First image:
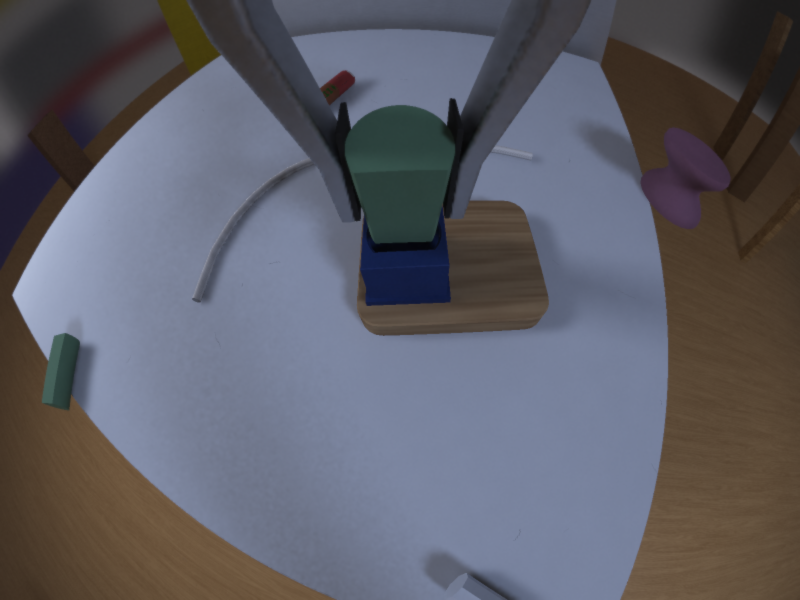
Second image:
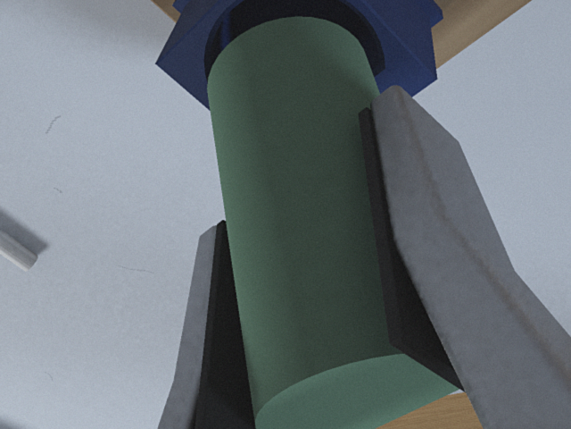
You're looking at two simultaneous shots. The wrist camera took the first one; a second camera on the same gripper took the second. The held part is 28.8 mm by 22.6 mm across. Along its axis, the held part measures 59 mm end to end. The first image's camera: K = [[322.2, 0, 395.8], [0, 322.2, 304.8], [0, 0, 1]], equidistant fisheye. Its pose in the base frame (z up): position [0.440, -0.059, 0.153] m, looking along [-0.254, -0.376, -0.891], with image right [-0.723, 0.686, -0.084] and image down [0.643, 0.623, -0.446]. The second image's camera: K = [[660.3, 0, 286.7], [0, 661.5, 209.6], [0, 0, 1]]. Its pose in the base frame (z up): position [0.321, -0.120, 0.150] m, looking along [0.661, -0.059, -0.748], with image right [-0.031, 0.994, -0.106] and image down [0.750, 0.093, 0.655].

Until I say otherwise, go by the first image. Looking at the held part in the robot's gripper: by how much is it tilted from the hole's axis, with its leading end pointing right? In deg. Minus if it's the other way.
-1

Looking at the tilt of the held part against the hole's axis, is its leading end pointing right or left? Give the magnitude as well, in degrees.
left, 1°

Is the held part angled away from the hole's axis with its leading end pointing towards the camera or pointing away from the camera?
away

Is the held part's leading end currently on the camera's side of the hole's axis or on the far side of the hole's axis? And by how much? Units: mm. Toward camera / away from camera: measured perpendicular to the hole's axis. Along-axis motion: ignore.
far side, 0.5 mm

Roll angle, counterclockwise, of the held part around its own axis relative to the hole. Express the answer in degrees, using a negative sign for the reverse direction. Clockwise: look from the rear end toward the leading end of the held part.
0
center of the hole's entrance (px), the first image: (403, 232)
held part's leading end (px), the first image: (402, 224)
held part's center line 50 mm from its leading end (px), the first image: (400, 161)
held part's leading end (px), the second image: (288, 84)
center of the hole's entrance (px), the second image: (293, 72)
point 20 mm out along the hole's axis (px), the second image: (281, 135)
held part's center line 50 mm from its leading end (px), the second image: (353, 341)
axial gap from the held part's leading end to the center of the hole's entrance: 4.9 mm
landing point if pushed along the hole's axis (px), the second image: (291, 71)
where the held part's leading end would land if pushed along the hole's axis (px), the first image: (403, 231)
